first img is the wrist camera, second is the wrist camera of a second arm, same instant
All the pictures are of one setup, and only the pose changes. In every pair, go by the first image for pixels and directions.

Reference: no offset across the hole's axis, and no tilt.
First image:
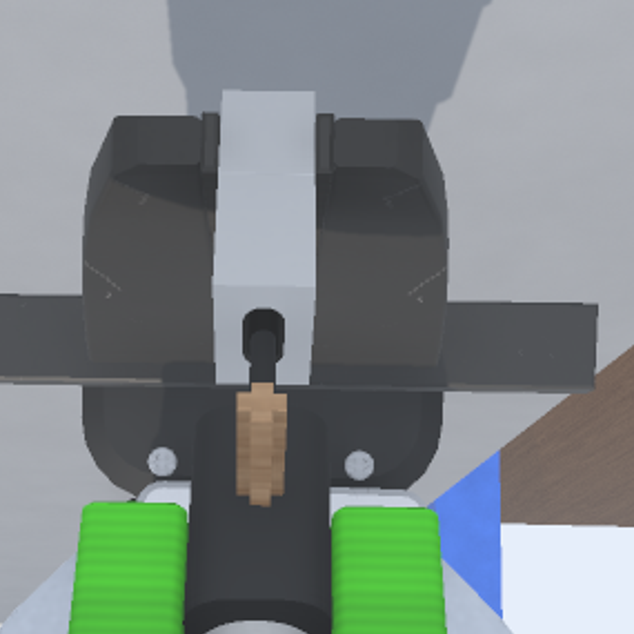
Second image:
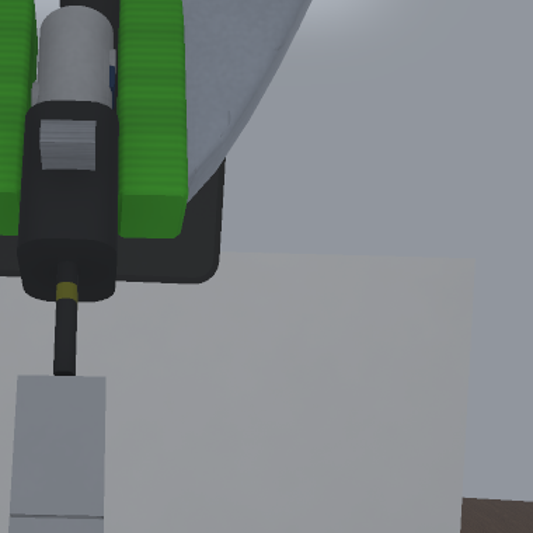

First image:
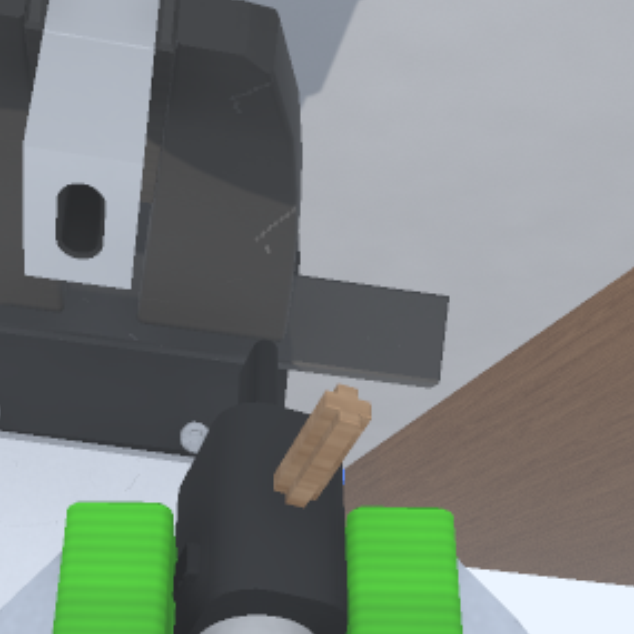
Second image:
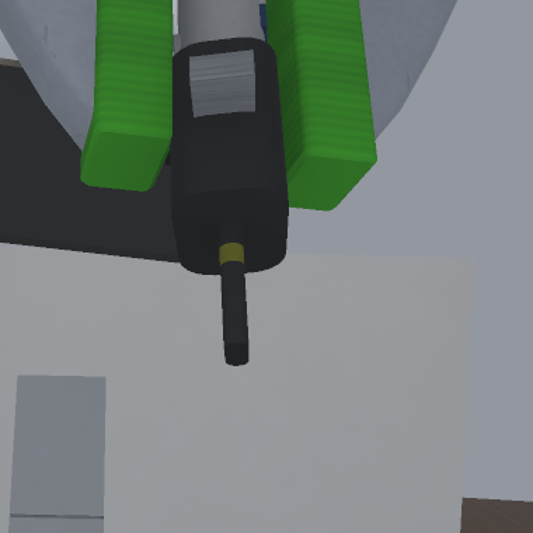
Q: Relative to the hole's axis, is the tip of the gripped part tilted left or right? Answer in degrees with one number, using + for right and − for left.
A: 0
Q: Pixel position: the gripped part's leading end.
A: (257, 361)
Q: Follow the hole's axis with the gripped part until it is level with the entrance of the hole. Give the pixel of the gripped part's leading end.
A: (258, 359)
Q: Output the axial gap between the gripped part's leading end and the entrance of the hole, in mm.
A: 0.2 mm
